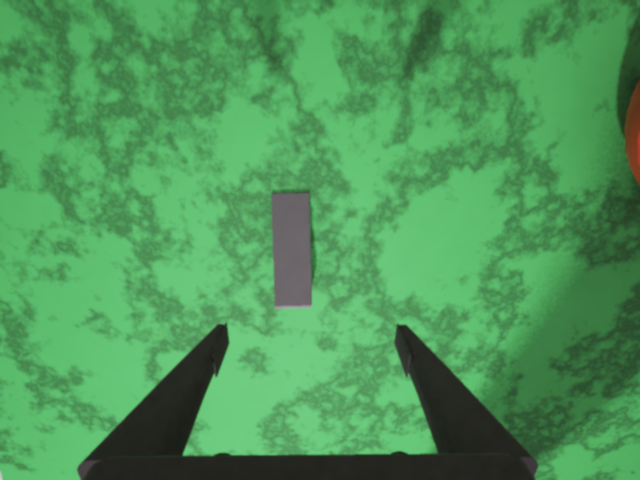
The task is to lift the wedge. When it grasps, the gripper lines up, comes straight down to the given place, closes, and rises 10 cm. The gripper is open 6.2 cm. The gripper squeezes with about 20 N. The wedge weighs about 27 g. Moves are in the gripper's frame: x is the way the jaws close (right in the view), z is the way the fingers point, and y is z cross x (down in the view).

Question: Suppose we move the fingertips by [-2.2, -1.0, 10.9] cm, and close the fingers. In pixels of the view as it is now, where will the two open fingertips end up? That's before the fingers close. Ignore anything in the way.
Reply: [235, 215] and [326, 216]

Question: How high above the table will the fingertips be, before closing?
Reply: 0.5 cm

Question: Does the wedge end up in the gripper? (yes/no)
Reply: yes
